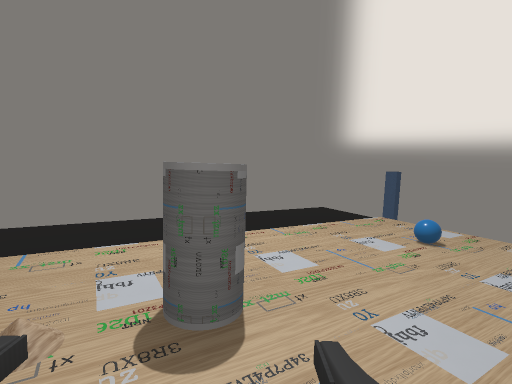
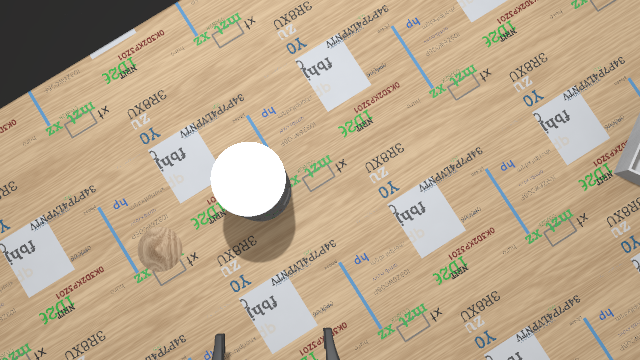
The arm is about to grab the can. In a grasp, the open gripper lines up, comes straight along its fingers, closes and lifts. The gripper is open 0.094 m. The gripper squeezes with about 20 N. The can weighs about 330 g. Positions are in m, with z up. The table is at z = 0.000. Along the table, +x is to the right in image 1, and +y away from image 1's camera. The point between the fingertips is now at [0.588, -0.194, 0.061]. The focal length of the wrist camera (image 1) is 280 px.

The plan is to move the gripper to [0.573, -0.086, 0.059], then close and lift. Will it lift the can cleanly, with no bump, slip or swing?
No

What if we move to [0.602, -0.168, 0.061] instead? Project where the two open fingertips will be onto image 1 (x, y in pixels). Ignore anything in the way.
[113, 307] and [335, 311]

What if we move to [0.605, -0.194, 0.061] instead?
[82, 346] and [366, 351]
